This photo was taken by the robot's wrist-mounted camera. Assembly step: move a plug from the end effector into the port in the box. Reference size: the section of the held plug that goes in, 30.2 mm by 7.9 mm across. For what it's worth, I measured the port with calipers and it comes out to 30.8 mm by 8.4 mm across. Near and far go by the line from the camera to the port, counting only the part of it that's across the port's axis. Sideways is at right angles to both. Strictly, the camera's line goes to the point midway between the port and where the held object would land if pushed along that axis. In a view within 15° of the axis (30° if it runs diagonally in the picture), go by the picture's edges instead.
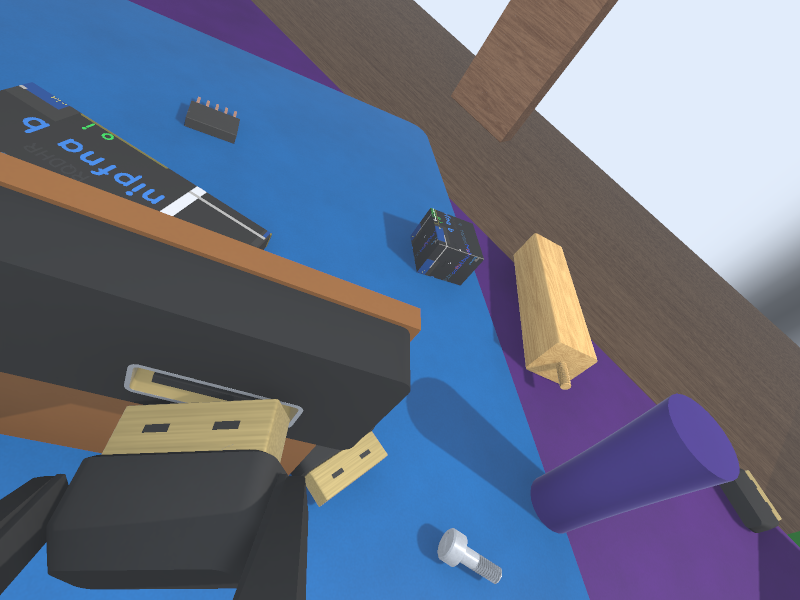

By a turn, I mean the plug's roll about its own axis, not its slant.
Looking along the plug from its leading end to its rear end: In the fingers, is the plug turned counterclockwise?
no
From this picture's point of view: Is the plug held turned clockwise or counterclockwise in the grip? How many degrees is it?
counterclockwise, 7°
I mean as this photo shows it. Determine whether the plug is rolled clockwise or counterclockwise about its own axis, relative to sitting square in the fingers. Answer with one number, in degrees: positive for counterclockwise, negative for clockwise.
7
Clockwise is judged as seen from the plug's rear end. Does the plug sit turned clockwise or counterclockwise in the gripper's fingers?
counterclockwise
